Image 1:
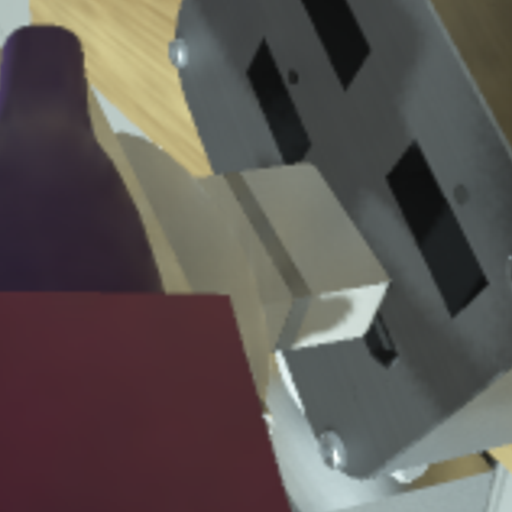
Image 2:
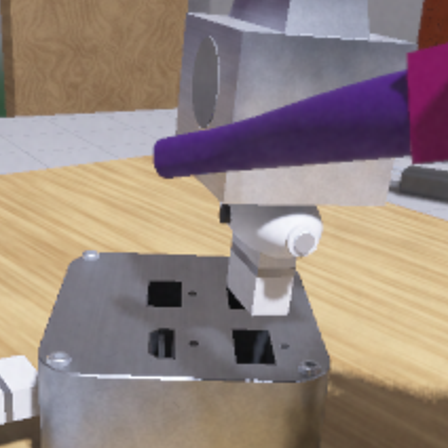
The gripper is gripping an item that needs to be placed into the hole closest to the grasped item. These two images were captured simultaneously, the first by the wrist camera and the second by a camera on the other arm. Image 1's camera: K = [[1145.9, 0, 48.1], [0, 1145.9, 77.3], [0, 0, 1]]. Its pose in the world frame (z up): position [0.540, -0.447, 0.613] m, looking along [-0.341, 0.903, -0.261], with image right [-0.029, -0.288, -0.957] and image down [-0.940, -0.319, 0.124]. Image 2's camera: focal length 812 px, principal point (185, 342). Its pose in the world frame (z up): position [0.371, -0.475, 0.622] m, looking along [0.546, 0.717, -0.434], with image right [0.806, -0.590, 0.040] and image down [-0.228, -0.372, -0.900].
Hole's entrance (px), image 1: (433, 227)
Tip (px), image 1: (340, 245)
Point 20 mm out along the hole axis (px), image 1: (263, 258)
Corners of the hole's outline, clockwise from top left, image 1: (415, 137), (489, 284), (452, 319), (385, 177)
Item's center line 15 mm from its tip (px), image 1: (209, 266)
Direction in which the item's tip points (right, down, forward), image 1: [0.95, -0.09, 0.30]
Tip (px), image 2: (255, 300)
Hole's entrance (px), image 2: (253, 346)
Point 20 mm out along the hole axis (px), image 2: (260, 262)
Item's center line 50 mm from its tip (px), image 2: (289, 60)
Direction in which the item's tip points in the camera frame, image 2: [-0.09, 0.90, 0.43]
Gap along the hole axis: 11.1 mm
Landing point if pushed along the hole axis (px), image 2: (252, 346)
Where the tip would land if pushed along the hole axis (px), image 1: (432, 228)

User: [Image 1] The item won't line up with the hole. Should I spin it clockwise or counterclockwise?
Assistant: Spin it 15° clockwise.

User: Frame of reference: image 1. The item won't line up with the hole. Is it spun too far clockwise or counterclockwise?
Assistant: It's spun 15° too far counterclockwise.

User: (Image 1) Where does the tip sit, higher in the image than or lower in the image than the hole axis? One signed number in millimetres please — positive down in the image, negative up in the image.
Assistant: 0.1

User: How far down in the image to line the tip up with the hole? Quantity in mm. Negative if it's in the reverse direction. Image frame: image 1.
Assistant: -0.1

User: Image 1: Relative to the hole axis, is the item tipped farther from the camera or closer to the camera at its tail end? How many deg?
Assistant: Closer, 3 degrees

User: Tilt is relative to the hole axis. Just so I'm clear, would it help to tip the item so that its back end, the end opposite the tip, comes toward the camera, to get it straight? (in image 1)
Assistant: No

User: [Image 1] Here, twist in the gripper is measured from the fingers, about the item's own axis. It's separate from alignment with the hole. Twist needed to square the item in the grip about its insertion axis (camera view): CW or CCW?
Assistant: CCW

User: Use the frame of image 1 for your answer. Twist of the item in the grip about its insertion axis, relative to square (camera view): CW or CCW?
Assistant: CW

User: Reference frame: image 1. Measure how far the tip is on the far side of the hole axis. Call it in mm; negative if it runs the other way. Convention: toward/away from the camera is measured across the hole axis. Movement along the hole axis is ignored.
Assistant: 0.2
